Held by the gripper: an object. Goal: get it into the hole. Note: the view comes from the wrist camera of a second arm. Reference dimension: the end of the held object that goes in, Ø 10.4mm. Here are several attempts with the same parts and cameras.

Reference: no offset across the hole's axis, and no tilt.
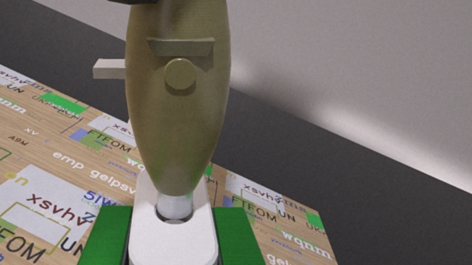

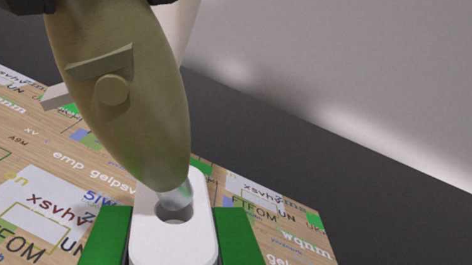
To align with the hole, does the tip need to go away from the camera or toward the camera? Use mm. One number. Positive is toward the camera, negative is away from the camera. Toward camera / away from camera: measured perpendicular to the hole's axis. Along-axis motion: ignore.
2
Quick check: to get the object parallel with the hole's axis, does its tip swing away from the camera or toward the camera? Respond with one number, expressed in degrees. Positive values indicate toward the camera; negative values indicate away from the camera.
9

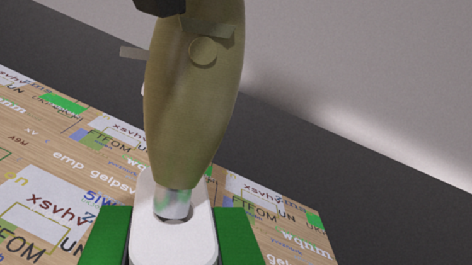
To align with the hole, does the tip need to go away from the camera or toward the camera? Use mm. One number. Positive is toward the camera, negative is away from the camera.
-3
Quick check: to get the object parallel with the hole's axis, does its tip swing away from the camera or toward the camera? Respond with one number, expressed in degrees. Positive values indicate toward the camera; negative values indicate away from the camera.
-17

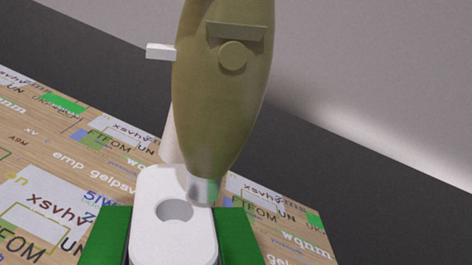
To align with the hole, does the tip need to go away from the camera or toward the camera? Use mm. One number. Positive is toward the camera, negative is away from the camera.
5
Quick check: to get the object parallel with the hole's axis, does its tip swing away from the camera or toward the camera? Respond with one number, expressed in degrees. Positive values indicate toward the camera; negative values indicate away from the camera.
-4

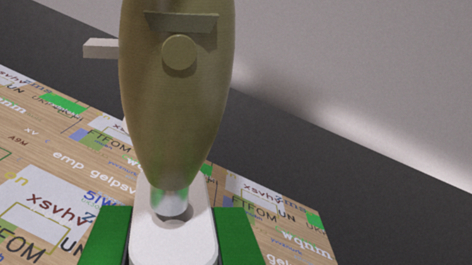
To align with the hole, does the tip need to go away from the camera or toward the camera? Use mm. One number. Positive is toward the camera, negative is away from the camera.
-6
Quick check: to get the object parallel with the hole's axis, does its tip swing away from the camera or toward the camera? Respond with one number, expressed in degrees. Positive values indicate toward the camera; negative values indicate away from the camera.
0

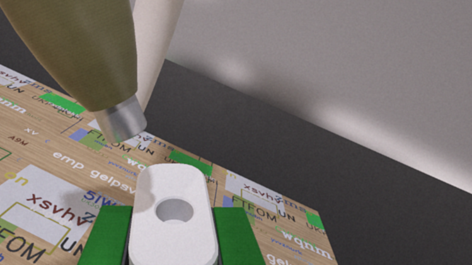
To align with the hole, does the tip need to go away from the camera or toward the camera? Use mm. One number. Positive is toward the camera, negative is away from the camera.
-8
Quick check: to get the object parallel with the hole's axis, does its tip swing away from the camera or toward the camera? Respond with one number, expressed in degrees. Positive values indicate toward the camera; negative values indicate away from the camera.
-5

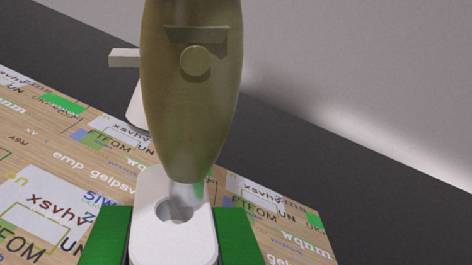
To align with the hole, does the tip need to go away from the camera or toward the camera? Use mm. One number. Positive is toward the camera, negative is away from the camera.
3
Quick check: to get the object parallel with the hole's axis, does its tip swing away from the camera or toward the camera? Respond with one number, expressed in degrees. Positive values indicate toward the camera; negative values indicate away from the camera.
0

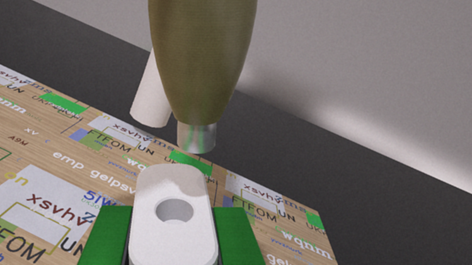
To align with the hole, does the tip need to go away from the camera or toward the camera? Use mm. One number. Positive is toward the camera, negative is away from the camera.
3
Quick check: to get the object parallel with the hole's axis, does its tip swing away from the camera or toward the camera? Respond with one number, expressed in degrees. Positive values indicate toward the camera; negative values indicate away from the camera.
-1
